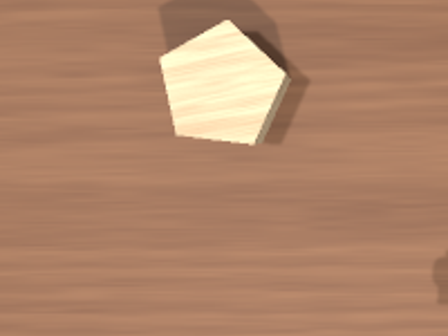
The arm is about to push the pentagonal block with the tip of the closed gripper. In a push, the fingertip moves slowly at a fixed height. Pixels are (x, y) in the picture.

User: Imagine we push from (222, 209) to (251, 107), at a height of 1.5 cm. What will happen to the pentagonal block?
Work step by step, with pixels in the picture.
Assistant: In the picture, it goes mostly up.
The center of mass is at (226, 88).
The push's line passes right of the center of mass.
Pushing up, right of the center of mass, turns it counterclockwise.
Answer: It slides, and turns counterclockwise by about 20° (seen from above).
